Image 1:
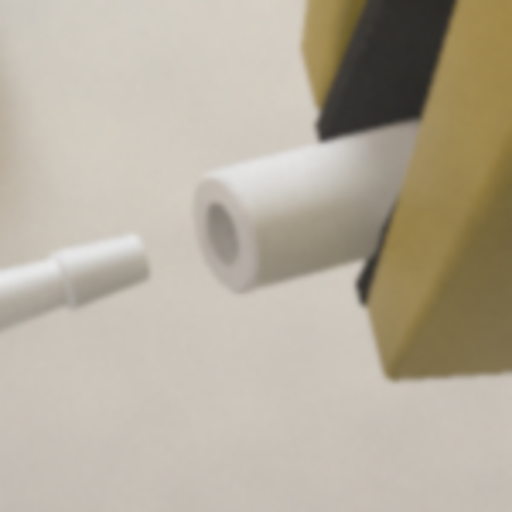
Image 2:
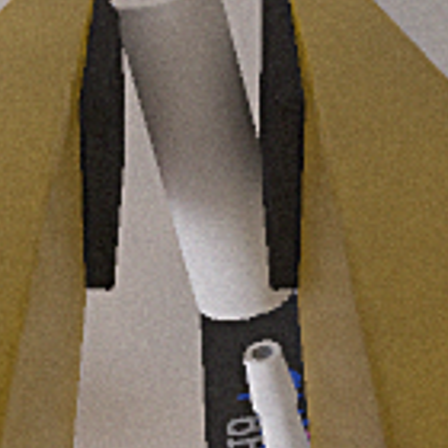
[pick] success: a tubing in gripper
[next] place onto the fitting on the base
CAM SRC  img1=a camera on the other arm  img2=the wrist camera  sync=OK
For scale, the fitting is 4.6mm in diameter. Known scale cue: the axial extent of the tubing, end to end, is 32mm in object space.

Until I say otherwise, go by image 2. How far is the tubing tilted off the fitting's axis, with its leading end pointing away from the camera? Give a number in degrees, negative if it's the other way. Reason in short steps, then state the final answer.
If it were straight, the tubing would be seen about 56° from end-on
It's seen about 63° from end-on
Its tail end leans 63 - 56 = 7° away from the camera, so its leading end points towards the camera
=> -7
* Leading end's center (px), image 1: (222, 233)
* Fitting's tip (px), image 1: (140, 258)
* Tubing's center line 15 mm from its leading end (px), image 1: (390, 189)
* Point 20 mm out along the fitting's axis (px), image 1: (377, 185)
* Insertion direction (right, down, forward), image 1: [-0.95, 0.28, -0.17]
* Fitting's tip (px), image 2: (262, 352)
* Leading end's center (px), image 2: (247, 295)
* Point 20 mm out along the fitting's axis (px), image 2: (216, 180)
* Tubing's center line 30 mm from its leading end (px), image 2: (167, 3)
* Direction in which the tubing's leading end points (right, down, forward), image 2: [0.25, 0.91, 0.33]
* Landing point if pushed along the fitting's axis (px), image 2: (262, 351)
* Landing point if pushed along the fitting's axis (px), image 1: (140, 259)
